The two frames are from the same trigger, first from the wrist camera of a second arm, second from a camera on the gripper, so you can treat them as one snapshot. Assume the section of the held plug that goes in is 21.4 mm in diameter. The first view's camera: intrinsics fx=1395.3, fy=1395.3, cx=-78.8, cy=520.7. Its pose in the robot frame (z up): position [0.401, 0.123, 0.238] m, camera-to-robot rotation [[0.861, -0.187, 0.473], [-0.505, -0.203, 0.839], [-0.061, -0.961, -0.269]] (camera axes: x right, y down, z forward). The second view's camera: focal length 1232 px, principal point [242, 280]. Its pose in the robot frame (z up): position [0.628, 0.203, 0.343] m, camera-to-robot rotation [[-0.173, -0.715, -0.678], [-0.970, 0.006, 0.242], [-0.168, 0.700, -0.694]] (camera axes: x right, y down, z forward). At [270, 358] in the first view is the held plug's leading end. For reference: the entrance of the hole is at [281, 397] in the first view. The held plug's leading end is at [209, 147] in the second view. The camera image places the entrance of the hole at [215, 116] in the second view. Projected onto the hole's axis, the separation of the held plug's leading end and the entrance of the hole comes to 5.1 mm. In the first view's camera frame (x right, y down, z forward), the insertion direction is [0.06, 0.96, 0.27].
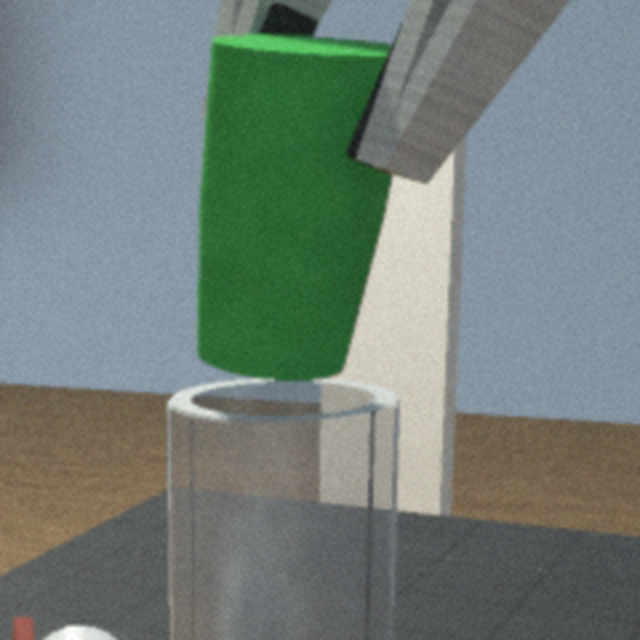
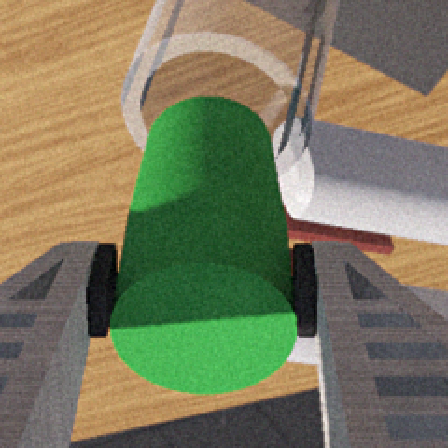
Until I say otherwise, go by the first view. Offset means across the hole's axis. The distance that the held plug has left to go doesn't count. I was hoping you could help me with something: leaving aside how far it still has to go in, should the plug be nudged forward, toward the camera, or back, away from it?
back
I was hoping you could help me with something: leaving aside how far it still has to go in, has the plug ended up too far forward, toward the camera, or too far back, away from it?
forward
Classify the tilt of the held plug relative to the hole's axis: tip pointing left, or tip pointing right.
left
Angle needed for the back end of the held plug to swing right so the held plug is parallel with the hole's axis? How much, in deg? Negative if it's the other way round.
-7.1
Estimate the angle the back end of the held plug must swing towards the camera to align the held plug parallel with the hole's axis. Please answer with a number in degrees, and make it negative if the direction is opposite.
-6.9
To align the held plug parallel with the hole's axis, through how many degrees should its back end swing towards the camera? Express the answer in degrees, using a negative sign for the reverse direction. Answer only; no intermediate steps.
-6.9
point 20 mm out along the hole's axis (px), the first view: [282, 234]
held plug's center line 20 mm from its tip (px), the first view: [292, 194]
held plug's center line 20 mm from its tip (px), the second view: [206, 240]
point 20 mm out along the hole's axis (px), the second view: [188, 207]
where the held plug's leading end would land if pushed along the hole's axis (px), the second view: [216, 125]
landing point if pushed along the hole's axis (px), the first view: [269, 399]
